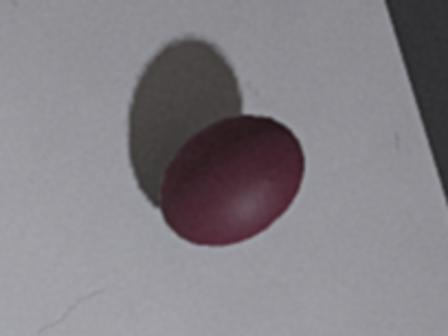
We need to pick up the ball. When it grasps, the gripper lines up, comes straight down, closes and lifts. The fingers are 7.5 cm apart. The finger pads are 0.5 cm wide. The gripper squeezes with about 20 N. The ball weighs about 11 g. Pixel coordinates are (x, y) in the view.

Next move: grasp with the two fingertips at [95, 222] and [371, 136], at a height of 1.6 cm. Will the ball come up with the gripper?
Yes.
